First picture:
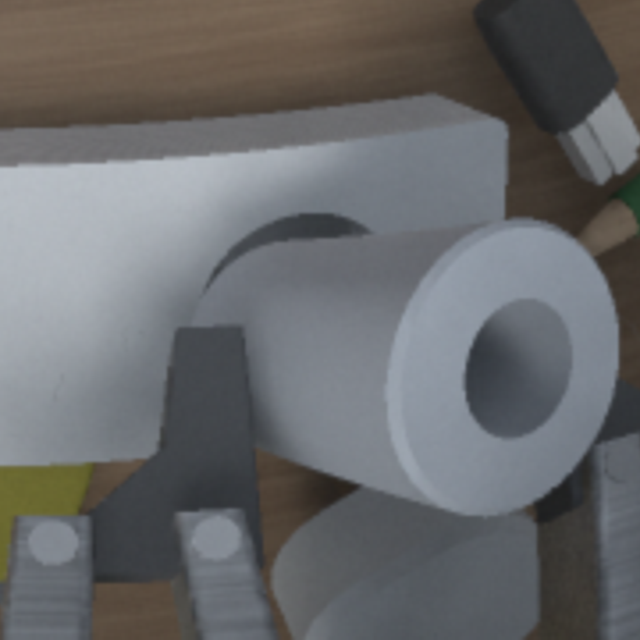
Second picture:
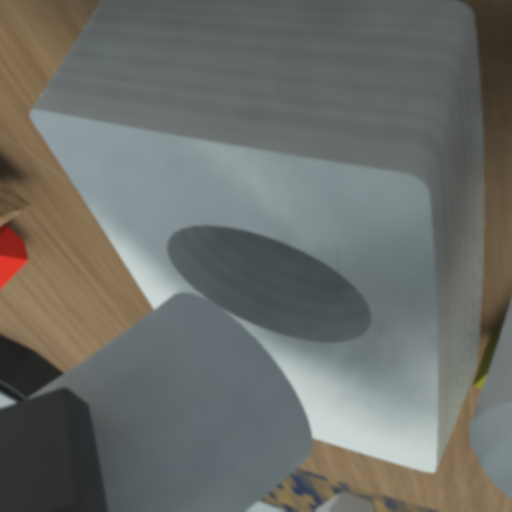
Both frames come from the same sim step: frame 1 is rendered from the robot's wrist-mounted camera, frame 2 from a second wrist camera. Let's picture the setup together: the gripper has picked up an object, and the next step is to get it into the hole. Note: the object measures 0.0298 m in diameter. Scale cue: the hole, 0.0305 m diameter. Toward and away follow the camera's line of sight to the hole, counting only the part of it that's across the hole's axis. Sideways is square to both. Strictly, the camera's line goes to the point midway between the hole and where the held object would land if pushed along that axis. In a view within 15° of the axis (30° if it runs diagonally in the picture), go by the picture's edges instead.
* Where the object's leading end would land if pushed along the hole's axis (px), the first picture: (267, 311)
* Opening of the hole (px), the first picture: (300, 306)
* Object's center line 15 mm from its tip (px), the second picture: (146, 450)
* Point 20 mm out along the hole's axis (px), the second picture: (196, 422)
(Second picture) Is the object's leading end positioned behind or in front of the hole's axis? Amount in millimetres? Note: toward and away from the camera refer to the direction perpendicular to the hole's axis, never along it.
4.7 mm behind
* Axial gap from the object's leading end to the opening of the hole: 11.7 mm
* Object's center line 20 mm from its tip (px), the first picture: (372, 356)
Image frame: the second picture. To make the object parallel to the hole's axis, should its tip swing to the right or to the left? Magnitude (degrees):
23° left
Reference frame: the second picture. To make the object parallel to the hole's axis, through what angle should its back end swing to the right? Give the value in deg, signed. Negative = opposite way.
23
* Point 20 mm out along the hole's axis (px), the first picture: (346, 365)
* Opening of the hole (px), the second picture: (266, 288)
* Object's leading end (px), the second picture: (235, 380)
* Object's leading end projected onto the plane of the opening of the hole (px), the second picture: (273, 305)
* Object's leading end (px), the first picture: (289, 345)
